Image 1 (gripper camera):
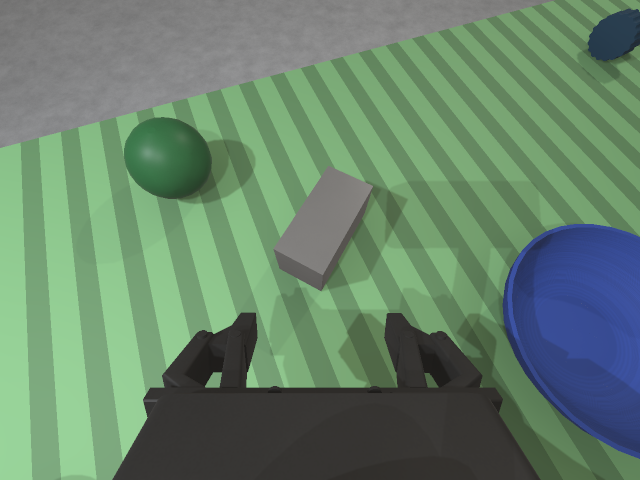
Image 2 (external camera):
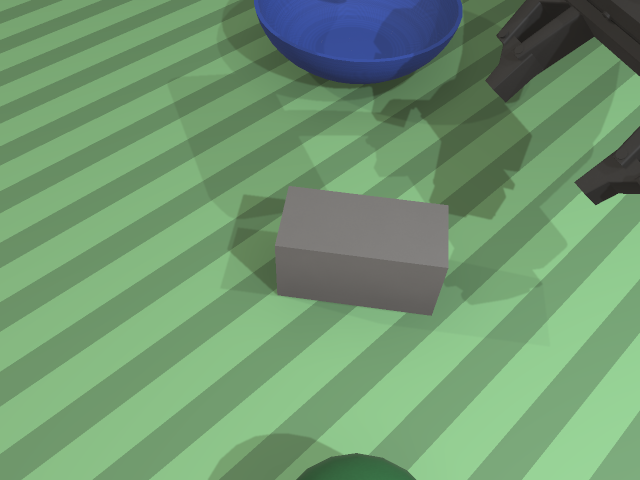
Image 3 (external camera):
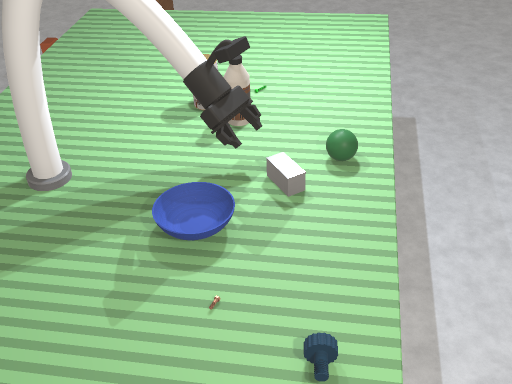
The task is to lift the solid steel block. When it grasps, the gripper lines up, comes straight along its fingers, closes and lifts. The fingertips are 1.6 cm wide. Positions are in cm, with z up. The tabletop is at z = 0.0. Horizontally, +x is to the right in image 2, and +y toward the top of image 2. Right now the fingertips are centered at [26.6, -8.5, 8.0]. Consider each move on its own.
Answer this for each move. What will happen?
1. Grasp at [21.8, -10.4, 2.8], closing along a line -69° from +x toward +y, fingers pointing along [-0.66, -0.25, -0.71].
It slips out as the fingers close.
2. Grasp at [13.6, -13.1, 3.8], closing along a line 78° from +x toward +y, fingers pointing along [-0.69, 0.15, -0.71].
A finger hits the solid steel block on the way in.
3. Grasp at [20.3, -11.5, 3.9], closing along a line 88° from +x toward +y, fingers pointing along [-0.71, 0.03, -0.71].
It swings in the fingers, since they grip too far from its center of mass.
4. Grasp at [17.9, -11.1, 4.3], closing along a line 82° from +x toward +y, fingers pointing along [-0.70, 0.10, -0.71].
It's held firmly, and lifts cleanly.
